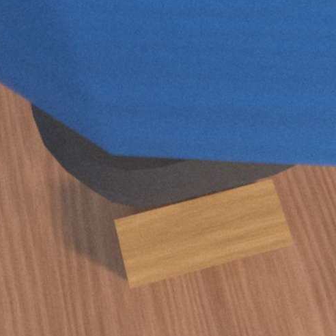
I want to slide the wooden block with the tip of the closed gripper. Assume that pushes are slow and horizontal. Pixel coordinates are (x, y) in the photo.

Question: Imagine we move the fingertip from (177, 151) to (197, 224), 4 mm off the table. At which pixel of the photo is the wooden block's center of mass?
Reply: (200, 232)

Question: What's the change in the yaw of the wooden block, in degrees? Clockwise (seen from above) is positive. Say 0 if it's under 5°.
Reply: 0
